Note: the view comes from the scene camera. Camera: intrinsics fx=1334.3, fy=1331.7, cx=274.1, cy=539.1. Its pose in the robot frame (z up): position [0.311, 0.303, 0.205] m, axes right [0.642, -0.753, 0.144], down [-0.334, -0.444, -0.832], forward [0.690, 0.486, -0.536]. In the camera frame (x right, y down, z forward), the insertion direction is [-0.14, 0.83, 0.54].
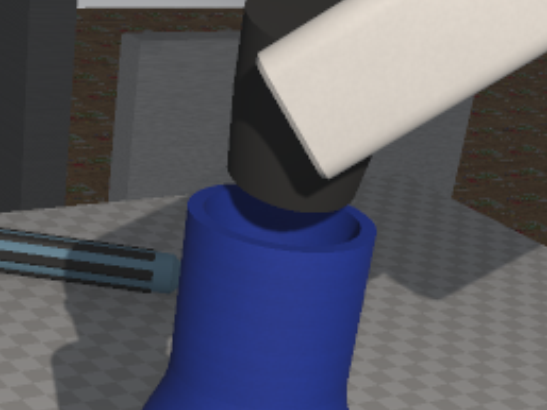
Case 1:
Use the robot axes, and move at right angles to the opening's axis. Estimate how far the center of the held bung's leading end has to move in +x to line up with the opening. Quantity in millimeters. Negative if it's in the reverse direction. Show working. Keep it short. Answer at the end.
Move right ≈ -0.5 mm, along [0.60, -0.80, 0.00]
Move away from the camera ≈ -10.4 mm, along [0.80, 0.60, 0.00]
x: -0.5 × 0.6 + -10.4 × 0.8 = -8.6 mm
Answer: -8.6

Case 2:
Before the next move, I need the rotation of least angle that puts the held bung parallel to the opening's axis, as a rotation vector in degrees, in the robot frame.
[-10, 5, 0]

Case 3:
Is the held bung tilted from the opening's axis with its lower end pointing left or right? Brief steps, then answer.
Lower end at (291, 177)
10 mm back along its center line: (304, 124)
If it were straight, that would be at (300, 119)
The difference has a component of 4.6 px right
At about 5.94 px/mm, that's 4.6 / 5.94 = 0.8 mm
Its top leans asin(0.8 / 10) = 5° that way, so its lower end points left
Answer: Left

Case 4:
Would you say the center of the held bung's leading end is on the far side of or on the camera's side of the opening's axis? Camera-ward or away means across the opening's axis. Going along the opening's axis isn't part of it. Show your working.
Lower end at (291, 177), opening at (282, 216)
Gap along the axis ≈ 3.5 mm
Pushed straight in, it lands at (288, 196)
Its miss has a component of 19.9 px away from the camera
Scale that way ≈ 1.91 px/mm
Offset = 19.9 / 1.91 = 10.4 mm
Answer: Far side

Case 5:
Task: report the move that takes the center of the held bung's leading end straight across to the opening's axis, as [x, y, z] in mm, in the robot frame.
[-8.6, -5.9, 0.0]

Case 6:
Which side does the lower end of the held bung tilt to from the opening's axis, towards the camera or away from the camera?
Away

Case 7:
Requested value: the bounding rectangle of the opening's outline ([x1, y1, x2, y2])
[203, 188, 361, 246]

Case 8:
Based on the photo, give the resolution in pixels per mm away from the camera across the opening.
2.0

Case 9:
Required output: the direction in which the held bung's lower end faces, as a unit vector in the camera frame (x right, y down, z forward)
[-0.21, 0.71, 0.67]
